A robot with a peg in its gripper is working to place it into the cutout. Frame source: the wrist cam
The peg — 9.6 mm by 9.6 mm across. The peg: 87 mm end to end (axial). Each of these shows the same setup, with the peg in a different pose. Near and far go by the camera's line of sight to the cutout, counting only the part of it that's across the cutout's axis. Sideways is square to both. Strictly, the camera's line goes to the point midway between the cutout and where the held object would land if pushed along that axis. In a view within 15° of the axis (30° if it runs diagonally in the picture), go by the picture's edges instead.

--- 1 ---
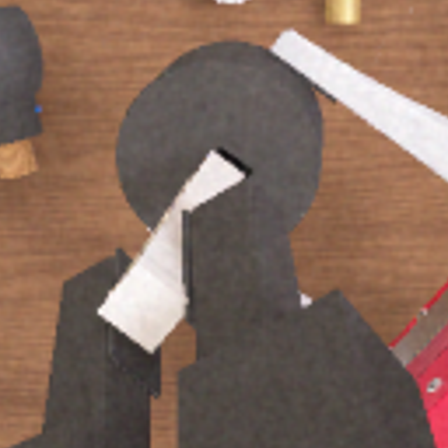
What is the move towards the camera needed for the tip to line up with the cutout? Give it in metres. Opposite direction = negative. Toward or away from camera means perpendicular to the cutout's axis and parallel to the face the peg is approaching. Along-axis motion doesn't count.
-0.0004
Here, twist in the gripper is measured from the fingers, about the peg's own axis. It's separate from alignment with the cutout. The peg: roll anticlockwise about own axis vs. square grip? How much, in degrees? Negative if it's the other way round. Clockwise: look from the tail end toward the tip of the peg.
20
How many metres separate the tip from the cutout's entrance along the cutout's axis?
Unclear at this size: about 0.0000 to 0.0220 m. A closer look would settle it.

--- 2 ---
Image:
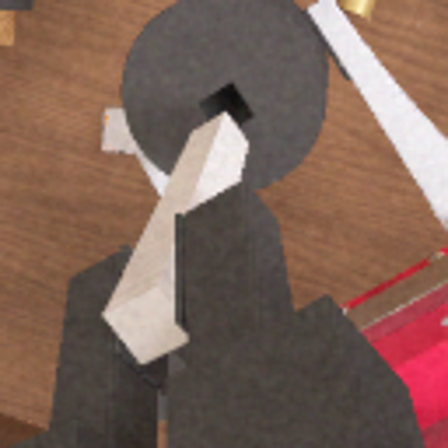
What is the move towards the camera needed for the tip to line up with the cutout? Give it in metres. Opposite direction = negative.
0.0041
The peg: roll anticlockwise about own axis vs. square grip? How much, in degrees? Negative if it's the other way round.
0
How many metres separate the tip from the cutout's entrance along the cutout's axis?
Unclear at this size: about 0.0030 to 0.0250 m. A closer look would settle it.

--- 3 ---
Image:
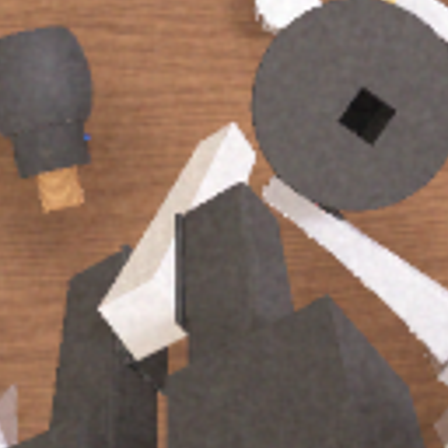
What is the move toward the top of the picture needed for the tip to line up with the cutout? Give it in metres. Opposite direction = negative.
0.0076
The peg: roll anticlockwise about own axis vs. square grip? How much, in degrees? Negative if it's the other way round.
0
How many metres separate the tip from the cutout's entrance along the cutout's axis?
Unclear from nearly end-on: about 0.0000 to 0.0160 m. A look from the side would help.

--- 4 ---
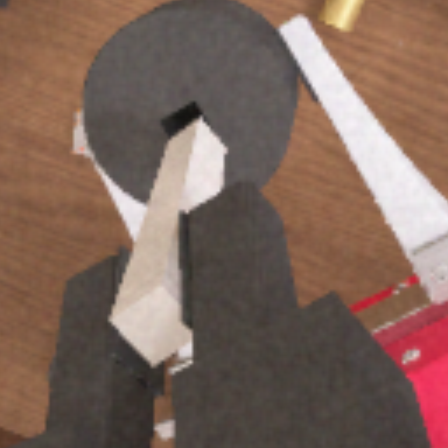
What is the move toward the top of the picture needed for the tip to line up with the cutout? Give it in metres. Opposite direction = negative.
0.0035
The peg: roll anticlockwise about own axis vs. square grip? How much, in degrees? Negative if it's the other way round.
5
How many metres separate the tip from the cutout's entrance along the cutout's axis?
Unclear at this size: about 0.0000 to 0.0160 m. A closer look would settle it.

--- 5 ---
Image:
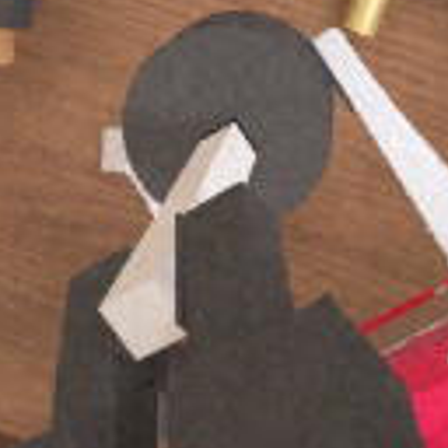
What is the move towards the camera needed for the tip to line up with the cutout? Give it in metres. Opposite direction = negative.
0.0000
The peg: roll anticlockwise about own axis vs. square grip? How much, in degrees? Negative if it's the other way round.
0
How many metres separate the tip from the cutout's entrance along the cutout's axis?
Unclear at this size: about 0.0000 to 0.0180 m. A closer look would settle it.

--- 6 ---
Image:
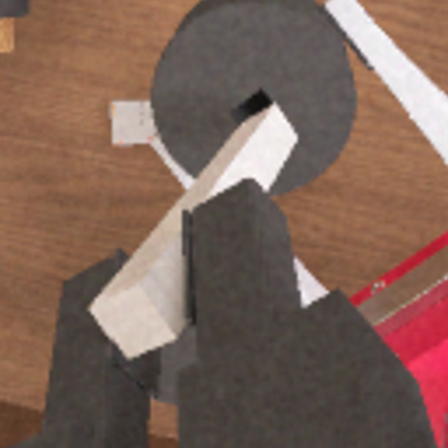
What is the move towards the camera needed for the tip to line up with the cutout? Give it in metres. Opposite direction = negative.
-0.0011
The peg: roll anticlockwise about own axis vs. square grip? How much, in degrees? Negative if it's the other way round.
0
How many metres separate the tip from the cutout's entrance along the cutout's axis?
Unclear at this size: about 0.0060 to 0.0280 m. A closer look would settle it.

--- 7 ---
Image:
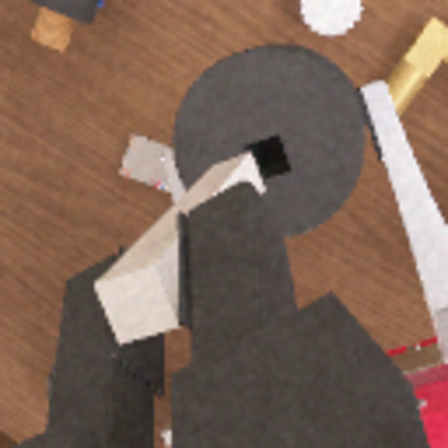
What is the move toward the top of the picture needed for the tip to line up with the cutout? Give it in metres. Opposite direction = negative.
0.0008
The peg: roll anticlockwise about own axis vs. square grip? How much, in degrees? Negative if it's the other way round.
-11
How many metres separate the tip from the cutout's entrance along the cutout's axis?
Unclear from nearly end-on: about 0.0160 to 0.0390 m. A look from the side would help.

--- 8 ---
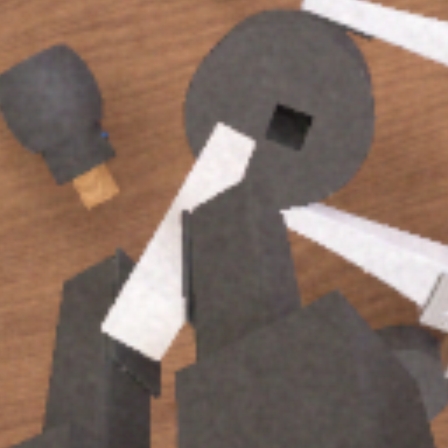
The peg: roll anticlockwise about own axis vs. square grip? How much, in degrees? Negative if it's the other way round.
28
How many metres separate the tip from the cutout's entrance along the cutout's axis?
Unclear at this size: about 0.0190 to 0.0430 m. A closer look would settle it.
